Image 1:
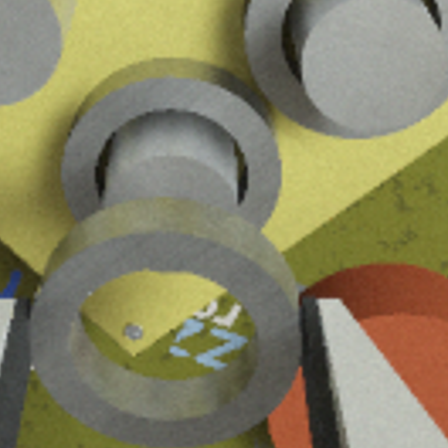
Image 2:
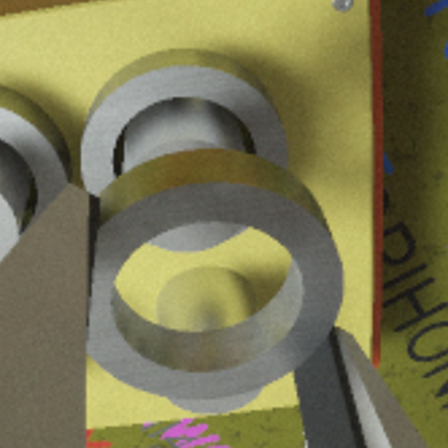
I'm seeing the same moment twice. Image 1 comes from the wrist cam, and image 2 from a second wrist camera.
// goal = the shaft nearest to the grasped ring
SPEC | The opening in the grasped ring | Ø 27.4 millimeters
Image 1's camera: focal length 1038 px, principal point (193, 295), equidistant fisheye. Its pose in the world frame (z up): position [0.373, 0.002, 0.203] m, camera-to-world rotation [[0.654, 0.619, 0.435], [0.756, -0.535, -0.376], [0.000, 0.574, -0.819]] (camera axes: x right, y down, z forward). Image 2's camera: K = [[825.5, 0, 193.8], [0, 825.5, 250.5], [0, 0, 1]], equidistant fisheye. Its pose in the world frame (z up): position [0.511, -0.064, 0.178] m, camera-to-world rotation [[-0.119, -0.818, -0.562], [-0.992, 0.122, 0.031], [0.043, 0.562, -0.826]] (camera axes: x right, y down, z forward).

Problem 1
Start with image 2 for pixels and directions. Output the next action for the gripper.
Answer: Tilt the grasped ring's rear end 2° to the left, pivoting on its leading end. Move the grasped ring 1.5 mm to the left and 2.2 mm further from the camera. Then slide it straight on.
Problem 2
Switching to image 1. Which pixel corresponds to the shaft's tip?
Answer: (170, 216)
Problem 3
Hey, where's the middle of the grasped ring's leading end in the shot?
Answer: (168, 310)
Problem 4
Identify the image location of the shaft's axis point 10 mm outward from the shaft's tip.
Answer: (169, 248)
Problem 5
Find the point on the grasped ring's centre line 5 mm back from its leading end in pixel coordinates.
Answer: (166, 330)
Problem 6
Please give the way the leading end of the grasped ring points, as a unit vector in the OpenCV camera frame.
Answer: [0.05, -0.58, 0.82]
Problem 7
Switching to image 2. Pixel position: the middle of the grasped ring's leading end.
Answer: (202, 262)
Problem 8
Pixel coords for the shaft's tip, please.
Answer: (187, 198)
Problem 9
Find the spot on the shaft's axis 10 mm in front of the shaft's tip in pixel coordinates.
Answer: (189, 229)
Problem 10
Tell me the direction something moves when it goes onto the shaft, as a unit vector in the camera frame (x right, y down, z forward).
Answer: [-0.04, -0.56, 0.83]
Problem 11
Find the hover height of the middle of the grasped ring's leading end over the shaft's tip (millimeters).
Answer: 23.1
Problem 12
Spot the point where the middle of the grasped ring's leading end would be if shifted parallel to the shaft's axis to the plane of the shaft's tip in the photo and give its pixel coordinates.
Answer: (195, 186)
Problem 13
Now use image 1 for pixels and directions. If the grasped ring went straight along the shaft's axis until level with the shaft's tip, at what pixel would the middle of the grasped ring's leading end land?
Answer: (171, 230)
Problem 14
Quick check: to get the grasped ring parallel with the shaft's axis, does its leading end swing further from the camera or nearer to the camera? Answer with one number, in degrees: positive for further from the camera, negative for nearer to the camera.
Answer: 0
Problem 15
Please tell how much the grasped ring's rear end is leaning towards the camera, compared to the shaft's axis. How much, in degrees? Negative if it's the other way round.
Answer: 0
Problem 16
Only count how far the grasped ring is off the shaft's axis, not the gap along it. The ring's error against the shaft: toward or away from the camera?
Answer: Away
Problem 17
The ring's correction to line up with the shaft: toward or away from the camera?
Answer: Toward
